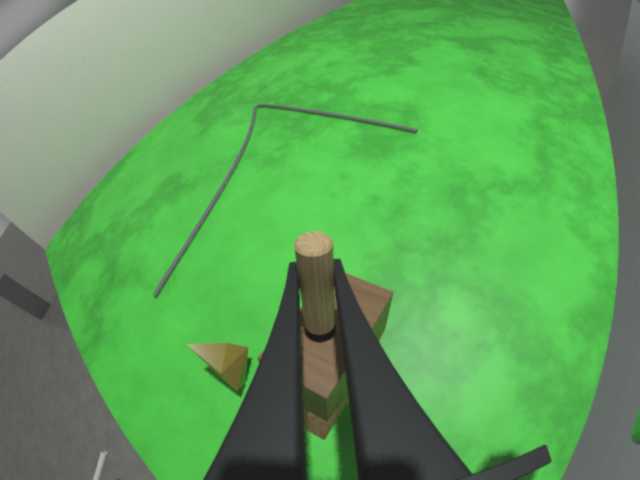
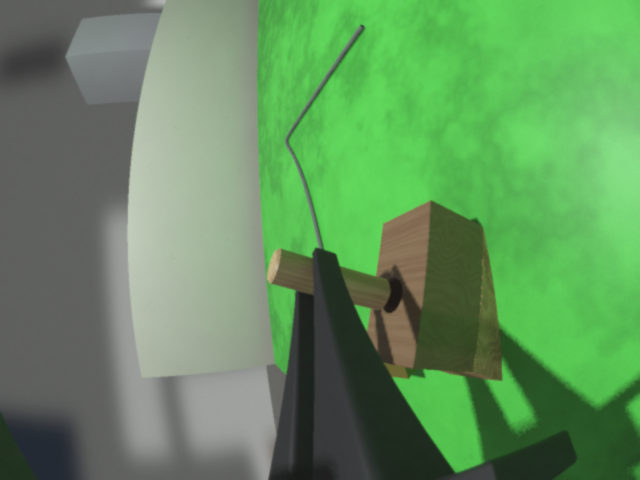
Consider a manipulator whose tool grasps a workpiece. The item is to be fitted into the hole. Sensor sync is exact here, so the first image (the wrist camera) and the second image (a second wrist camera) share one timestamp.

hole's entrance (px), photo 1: (320, 328)
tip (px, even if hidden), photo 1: (319, 323)
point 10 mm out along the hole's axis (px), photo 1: (319, 316)
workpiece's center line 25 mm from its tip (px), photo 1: (317, 289)
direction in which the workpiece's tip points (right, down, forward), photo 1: [0.04, 0.78, 0.62]
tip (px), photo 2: (382, 294)
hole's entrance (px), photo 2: (390, 295)
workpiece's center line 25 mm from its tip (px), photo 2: (332, 281)
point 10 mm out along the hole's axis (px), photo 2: (372, 290)
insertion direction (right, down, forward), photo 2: [0.91, 0.29, 0.31]
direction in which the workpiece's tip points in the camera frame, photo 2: [0.91, 0.29, 0.30]
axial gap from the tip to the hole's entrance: 5 mm
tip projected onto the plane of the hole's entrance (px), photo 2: (390, 296)
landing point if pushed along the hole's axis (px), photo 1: (320, 329)
